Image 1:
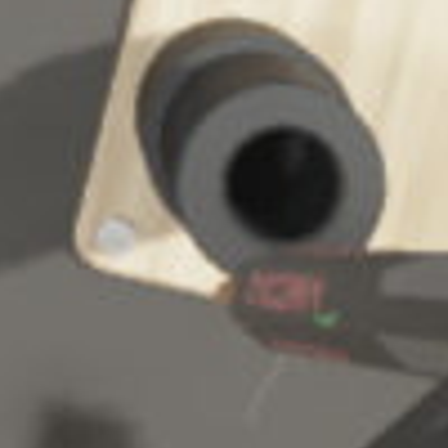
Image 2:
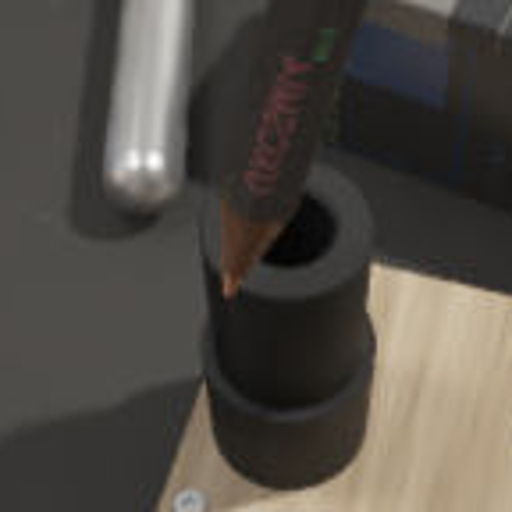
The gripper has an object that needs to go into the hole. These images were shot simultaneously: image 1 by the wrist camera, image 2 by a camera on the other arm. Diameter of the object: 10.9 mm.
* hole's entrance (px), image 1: (283, 188)
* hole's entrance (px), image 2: (286, 224)

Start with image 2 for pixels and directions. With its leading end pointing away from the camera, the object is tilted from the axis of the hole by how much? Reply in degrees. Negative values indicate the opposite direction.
-10

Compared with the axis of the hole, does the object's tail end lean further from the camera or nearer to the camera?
further
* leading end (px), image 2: (228, 293)

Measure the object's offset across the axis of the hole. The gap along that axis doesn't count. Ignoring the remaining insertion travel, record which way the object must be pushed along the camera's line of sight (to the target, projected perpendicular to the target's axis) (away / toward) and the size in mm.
Away, 11 mm
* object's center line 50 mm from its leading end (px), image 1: (404, 310)
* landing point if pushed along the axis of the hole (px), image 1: (217, 289)
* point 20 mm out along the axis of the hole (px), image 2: (284, 129)
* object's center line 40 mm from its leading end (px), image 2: (305, 46)

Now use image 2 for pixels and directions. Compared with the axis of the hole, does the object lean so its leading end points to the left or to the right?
left

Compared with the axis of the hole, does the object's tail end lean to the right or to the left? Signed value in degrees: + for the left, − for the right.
-15
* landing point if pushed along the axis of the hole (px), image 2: (228, 297)

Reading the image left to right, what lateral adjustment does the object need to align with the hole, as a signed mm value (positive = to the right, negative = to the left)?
+8 mm
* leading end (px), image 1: (218, 291)
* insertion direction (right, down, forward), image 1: [-0.22, -0.26, 0.94]

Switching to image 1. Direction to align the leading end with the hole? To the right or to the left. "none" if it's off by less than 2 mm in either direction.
right

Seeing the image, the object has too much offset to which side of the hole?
The left
